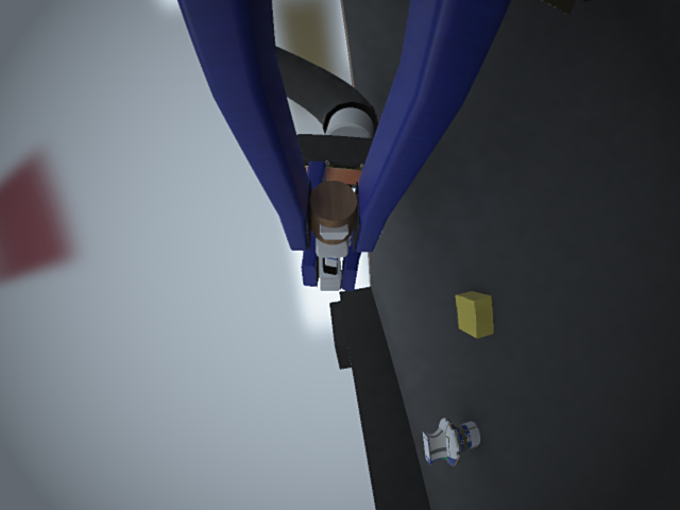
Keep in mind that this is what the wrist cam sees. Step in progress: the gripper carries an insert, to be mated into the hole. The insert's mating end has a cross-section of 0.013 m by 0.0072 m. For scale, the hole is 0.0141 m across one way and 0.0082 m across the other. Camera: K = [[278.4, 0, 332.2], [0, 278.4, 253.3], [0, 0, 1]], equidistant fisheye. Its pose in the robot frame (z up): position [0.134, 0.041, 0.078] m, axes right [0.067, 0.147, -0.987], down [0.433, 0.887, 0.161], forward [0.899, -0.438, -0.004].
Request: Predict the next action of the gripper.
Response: It's lined up and straight, so slide it straight in.

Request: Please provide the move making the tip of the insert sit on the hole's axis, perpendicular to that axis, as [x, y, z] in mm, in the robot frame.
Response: [0.0, 0.1, 0.3]

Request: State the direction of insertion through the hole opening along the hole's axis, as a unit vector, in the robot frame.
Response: [0.99, 0.03, 0.10]

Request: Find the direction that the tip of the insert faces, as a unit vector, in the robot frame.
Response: [0.99, 0.03, 0.10]

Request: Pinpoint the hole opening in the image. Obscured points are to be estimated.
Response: (330, 264)

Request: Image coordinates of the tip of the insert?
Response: (330, 257)

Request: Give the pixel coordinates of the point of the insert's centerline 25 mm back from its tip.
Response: (331, 235)

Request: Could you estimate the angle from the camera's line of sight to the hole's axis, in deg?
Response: 26.2

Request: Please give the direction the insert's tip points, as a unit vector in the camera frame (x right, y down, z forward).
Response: [-0.03, 0.48, 0.88]

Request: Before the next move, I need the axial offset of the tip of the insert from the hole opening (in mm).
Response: 8.6

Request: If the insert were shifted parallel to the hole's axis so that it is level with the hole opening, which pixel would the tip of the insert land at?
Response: (330, 264)

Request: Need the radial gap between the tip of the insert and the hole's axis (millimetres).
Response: 0.3
